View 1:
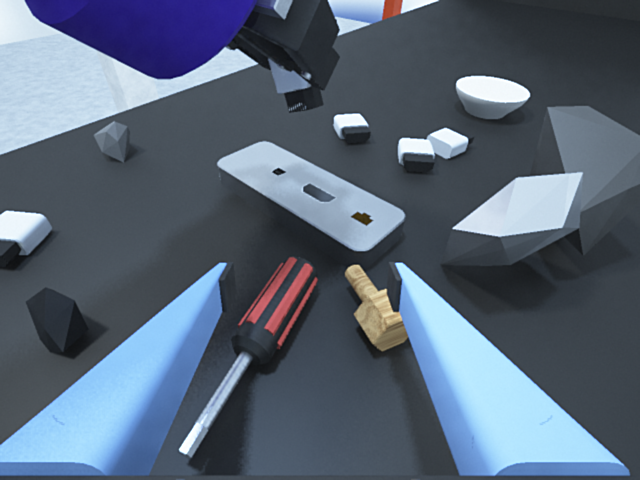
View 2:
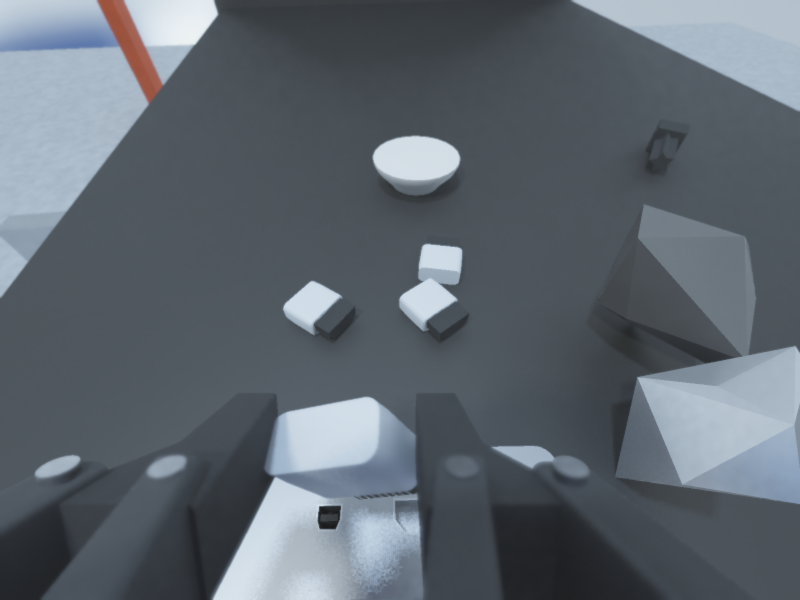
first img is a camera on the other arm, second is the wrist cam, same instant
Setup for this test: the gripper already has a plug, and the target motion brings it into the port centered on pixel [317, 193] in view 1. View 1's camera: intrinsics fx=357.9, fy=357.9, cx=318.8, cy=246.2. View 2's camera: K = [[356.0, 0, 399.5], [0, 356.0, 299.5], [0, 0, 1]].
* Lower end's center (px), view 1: (304, 109)
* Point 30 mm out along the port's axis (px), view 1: (318, 150)
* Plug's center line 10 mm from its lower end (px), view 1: (299, 90)
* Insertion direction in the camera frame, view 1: [-0.03, 0.72, 0.69]
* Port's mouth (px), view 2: (426, 515)
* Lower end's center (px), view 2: (387, 476)
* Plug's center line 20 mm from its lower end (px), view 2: (351, 454)
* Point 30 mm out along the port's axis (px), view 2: (431, 497)
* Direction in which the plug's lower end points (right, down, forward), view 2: [0.39, 0.60, 0.70]
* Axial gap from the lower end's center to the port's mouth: 50.0 mm
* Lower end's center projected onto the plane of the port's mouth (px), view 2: (391, 512)
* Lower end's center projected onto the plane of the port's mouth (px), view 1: (303, 184)
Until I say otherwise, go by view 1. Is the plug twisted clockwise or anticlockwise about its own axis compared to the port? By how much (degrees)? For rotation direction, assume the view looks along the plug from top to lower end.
1.0 deg clockwise
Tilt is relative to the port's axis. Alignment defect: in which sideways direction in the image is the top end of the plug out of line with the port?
Left
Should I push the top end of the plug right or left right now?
Right
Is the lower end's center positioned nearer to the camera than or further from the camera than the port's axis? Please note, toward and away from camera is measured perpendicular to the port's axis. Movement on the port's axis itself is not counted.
Further
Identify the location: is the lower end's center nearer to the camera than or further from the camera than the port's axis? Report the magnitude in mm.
9.5 mm further
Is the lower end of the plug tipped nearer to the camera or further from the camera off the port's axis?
Nearer
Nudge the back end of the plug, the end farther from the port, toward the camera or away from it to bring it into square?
Toward the camera
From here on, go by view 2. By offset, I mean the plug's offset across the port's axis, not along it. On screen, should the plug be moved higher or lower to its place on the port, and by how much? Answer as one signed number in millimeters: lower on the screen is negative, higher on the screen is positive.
-0.8 mm
